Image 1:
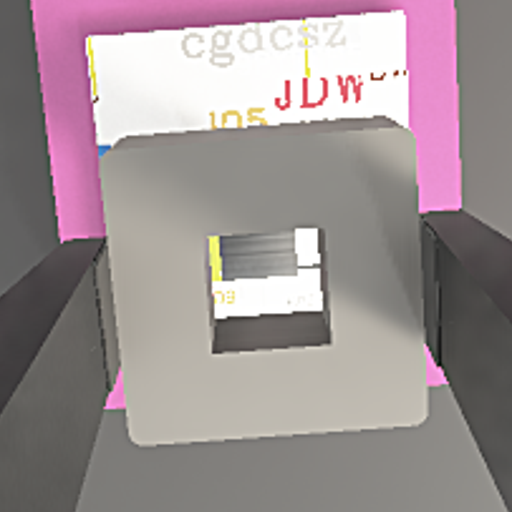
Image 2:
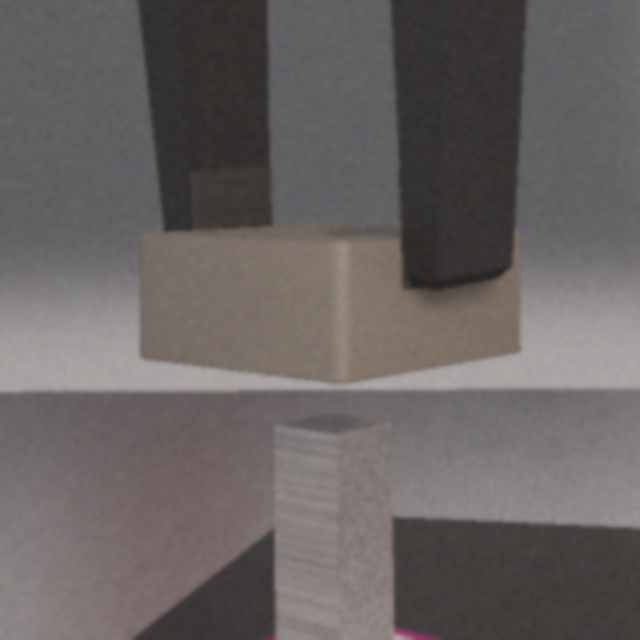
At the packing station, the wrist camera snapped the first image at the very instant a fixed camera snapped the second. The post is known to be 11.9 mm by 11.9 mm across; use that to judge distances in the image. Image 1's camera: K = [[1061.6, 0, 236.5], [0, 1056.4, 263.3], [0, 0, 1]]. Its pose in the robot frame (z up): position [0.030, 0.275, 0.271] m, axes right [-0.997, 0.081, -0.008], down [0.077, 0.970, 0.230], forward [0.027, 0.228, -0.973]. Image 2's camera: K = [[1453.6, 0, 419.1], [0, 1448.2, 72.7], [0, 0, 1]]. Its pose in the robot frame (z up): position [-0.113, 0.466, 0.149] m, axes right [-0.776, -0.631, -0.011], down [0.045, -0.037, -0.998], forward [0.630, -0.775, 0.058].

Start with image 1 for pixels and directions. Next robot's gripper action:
It's lined up and straight, so slide it straight on.
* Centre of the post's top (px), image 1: [257, 241]
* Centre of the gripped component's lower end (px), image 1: [264, 262]
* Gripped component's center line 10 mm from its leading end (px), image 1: [266, 278]
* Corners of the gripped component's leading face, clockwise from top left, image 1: [113, 136], [395, 113], [408, 381], [142, 401]
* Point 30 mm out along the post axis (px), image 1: [259, 290]
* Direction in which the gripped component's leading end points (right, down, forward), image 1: [0.00, -0.22, 0.98]
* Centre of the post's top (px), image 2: [333, 423]
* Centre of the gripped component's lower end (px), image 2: [332, 355]
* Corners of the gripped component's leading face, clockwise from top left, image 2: [133, 358], [325, 332], [526, 352], [342, 385]
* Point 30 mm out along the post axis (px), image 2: [331, 215]
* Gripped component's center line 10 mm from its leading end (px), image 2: [332, 285]
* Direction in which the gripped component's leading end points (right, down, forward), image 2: [0.00, 1.00, -0.06]
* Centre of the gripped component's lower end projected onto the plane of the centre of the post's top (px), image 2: [333, 425]
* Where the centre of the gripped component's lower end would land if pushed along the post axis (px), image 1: [263, 247]
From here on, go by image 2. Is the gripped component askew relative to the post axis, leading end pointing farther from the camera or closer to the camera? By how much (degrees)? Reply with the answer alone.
0°
